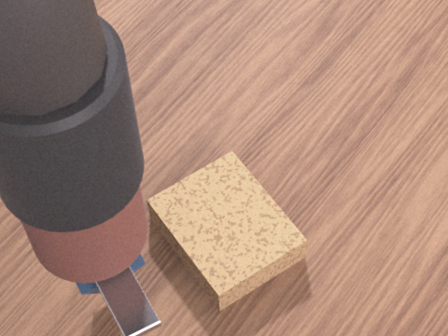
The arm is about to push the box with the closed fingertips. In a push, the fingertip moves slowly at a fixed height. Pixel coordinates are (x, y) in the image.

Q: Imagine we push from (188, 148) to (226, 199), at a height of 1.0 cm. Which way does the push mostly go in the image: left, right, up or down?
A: down

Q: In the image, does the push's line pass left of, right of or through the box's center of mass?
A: Right of it

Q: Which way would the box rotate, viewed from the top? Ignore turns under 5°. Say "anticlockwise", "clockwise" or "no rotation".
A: clockwise
